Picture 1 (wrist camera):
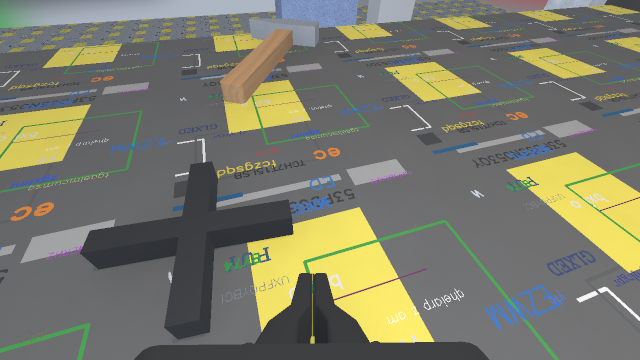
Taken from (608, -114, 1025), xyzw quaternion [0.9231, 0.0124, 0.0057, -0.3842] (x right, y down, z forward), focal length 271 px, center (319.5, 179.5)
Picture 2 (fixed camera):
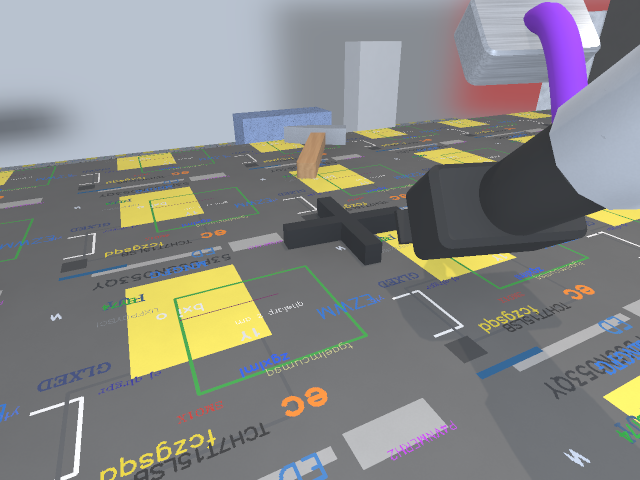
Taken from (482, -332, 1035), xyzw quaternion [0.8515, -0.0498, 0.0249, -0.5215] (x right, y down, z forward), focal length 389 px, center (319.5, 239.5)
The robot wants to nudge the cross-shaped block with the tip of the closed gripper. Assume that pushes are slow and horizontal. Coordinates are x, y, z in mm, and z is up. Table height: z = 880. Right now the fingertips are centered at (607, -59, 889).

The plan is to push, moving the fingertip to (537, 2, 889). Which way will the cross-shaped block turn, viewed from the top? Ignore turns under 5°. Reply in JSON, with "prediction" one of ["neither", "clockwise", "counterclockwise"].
{"prediction": "counterclockwise"}

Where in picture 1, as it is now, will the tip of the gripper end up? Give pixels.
(211, 198)
